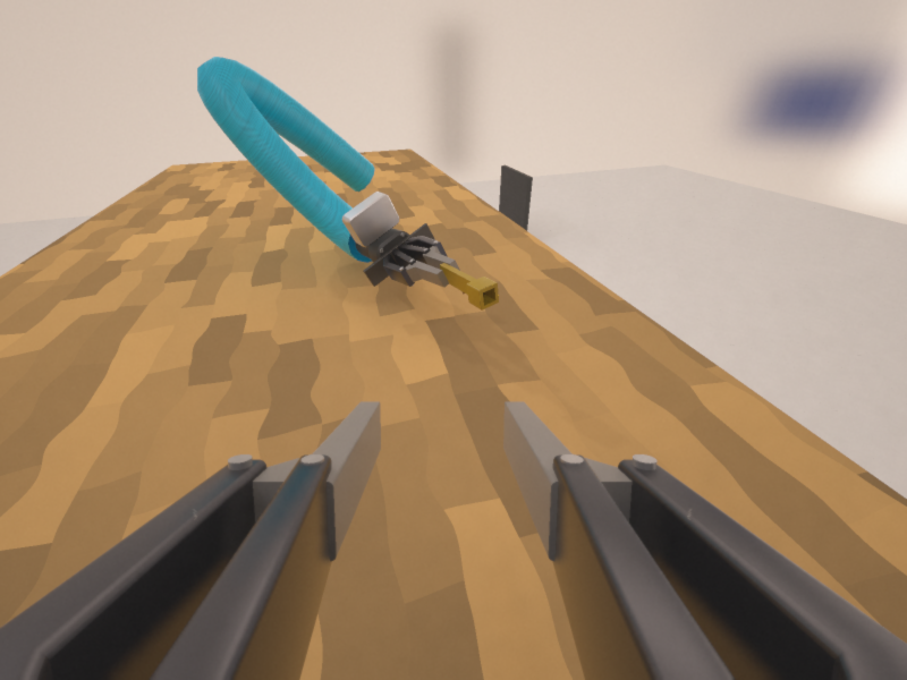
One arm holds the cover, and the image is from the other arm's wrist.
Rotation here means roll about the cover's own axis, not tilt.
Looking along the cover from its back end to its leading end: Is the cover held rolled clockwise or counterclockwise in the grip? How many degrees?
17° counterclockwise

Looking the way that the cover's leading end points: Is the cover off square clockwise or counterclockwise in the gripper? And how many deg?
17° counterclockwise

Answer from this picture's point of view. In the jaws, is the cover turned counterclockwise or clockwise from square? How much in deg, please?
17° clockwise

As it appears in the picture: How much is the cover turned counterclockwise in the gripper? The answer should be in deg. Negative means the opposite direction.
-17
